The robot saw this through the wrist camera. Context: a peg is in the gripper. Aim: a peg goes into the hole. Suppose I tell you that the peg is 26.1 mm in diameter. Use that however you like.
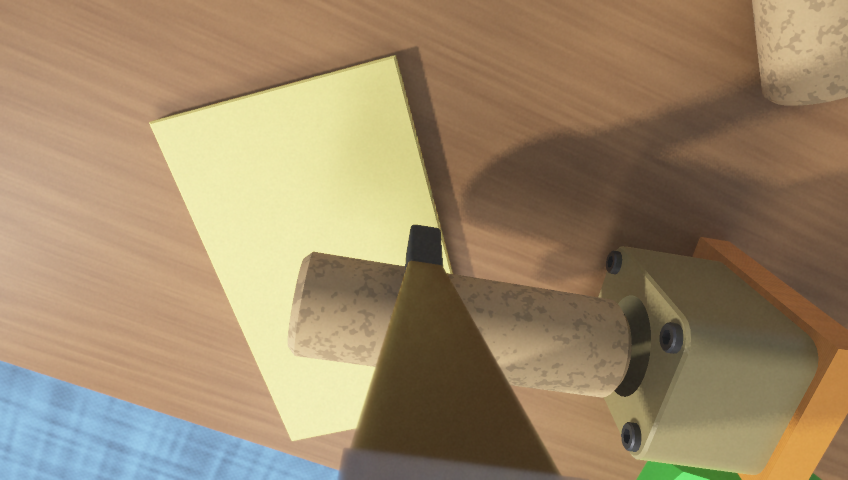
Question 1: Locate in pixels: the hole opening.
x=625, y=345
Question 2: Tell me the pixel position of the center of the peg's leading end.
x=609, y=348
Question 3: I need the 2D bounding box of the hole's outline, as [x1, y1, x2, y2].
[604, 295, 651, 396]
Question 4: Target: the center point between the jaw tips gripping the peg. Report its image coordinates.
x=412, y=302
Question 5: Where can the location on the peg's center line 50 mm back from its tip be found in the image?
x=427, y=321
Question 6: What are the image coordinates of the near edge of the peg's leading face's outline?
x=631, y=351
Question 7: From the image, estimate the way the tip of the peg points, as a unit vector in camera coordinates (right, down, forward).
[0.98, 0.16, 0.13]
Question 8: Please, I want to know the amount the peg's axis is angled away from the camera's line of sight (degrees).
62°
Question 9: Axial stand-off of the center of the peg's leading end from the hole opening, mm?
5 mm
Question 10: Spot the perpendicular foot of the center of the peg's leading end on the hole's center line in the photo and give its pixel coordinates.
x=609, y=342
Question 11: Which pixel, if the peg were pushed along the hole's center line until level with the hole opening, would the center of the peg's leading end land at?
x=626, y=350
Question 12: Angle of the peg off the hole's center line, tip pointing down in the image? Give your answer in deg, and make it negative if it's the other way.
0
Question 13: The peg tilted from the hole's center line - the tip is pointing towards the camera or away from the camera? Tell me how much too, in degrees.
Away, 4°
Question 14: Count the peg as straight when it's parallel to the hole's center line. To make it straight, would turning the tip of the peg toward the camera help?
Yes
